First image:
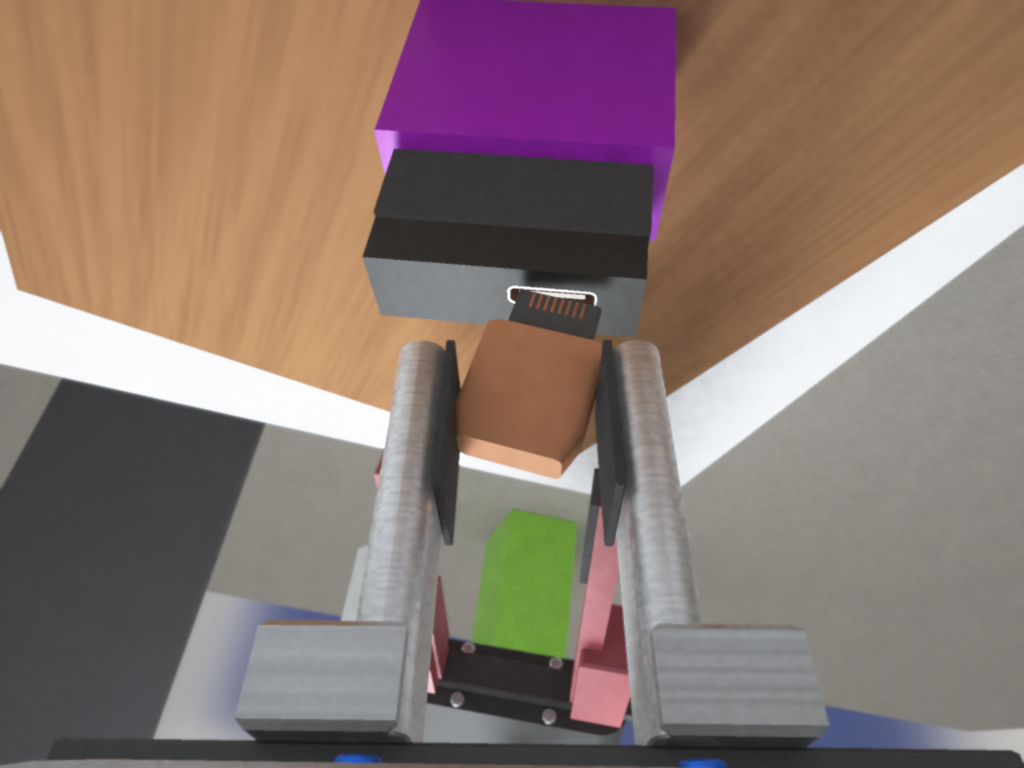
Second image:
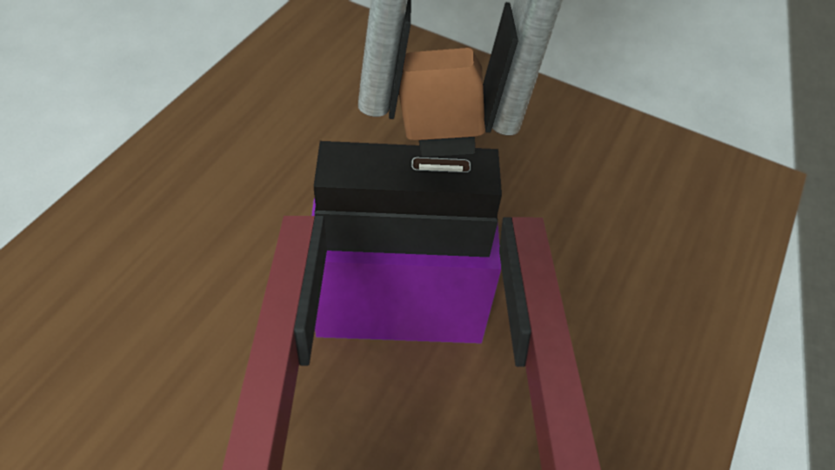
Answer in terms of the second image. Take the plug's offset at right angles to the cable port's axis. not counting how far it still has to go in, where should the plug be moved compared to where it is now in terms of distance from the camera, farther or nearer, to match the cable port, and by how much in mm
nearer, 2.9 mm
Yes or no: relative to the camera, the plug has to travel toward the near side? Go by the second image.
Yes
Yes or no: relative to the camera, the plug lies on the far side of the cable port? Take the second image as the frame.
Yes
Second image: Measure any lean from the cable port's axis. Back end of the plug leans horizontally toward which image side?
Left
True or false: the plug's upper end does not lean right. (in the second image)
true
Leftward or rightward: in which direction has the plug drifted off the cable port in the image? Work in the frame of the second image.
Rightward
